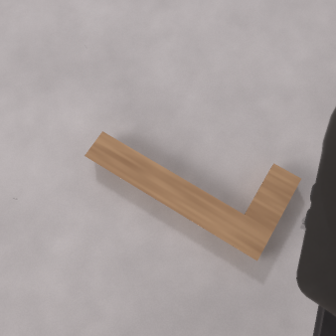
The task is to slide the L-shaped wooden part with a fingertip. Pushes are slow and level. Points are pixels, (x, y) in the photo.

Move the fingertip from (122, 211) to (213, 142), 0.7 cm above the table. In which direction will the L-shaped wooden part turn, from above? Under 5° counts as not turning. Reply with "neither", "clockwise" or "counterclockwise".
clockwise

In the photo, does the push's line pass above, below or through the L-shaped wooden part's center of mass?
Above it
